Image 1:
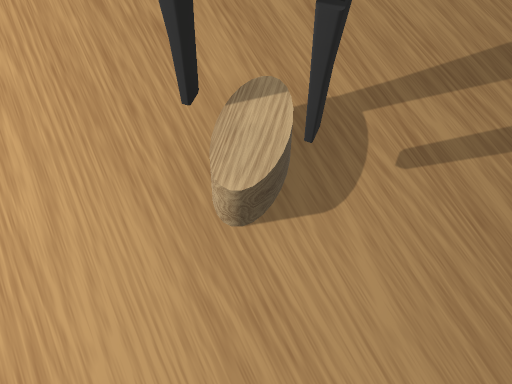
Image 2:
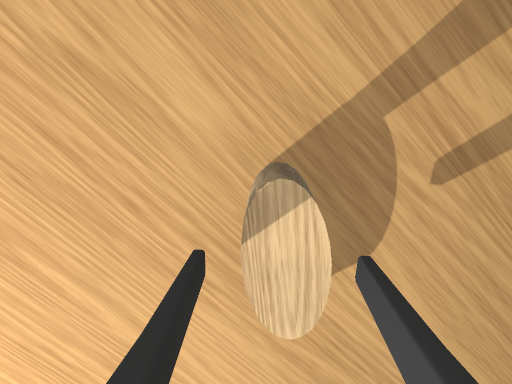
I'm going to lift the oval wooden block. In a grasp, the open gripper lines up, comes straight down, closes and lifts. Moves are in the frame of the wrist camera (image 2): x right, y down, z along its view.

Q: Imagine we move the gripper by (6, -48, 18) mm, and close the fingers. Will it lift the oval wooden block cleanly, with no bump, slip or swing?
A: No

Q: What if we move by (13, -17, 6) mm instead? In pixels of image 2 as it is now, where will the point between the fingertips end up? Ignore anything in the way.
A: (304, 226)
